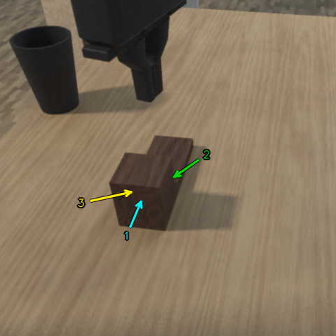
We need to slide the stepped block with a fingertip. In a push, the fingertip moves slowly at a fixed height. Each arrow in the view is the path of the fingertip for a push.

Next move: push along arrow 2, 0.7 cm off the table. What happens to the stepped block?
It slides, and turns counterclockwise by about 15° (seen from above).
